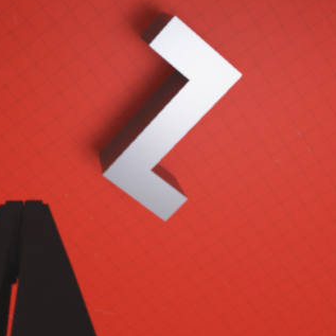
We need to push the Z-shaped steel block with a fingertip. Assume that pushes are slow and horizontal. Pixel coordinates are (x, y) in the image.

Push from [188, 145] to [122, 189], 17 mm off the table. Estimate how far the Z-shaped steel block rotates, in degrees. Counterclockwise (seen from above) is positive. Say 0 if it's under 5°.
-19
